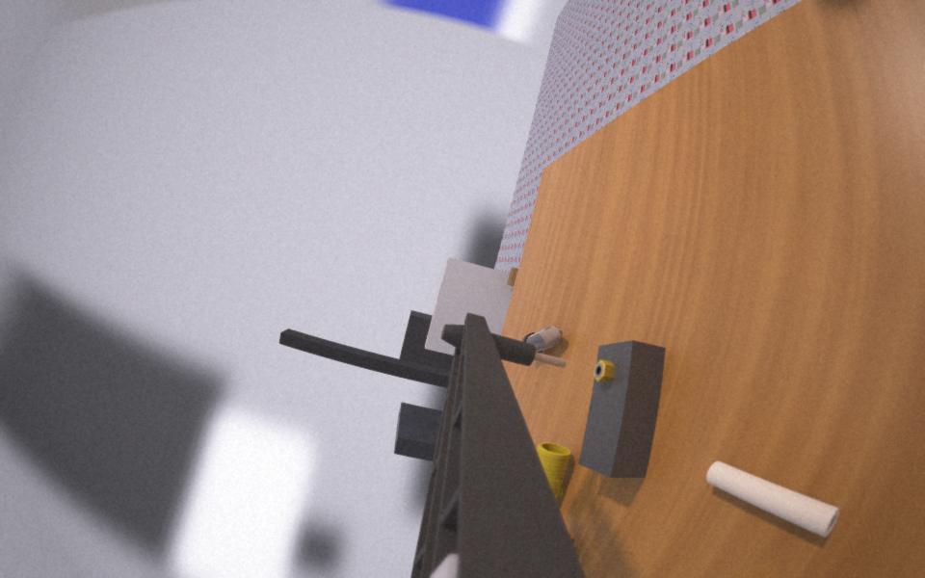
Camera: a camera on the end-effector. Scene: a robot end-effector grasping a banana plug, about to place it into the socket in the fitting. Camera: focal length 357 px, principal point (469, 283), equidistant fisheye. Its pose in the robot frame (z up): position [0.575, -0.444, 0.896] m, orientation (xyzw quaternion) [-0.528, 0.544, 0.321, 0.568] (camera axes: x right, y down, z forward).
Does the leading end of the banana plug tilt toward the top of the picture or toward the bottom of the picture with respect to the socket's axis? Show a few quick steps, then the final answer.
Leading end at (565, 364)
50 mm back along its center line: (462, 336)
If it were straight, that would be at (460, 341)
The difference has a component of 4.6 px toward the top of the picture
At about 2.36 px/mm, that's 4.6 / 2.36 = 1.9 mm
Its tail end leans asin(1.9 / 50) = 2° that way, so its leading end points toward the bottom of the picture
=> Down
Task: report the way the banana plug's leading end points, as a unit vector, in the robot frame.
[-0.03, 0.04, -1.00]
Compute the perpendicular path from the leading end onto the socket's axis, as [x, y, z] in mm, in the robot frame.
[-0.6, -5.0, 0.0]
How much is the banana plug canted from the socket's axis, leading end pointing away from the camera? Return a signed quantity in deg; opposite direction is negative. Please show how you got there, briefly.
If it were straight, the banana plug would be seen about 63° from end-on
It's seen about 62° from end-on
Its tail end leans 63 - 62 = 1° nearer to the camera, so its leading end points further from the camera
=> 1
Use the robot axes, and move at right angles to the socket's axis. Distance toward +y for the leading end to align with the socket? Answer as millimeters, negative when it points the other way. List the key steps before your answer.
Move toward the bottom of the picture ≈ 0.0 mm, along [-0.99, 0.12, 0.00]
Move further from the camera ≈ -5.0 mm, along [0.12, 0.99, 0.00]
y: 0.0 × 0.12 + -5.0 × 0.99 = -5.0 mm
=> -5.0
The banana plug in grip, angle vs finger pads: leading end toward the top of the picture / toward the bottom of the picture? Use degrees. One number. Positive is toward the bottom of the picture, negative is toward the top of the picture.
3
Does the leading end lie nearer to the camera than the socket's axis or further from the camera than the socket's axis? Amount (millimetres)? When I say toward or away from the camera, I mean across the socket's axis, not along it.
Further, 5.0 mm
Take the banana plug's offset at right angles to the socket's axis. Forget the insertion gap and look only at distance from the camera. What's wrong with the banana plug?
Too far from the camera.
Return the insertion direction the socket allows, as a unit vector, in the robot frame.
[0.00, 0.00, -1.00]
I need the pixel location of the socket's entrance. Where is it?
(598, 370)
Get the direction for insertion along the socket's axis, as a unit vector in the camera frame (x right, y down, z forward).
[0.96, 0.25, 0.15]
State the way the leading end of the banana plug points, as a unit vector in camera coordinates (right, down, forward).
[0.94, 0.29, 0.17]
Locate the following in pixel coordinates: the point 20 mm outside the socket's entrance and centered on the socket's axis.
(561, 363)
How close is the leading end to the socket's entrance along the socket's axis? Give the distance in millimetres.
15.6 mm
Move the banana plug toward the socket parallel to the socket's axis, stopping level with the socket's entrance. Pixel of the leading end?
(593, 369)
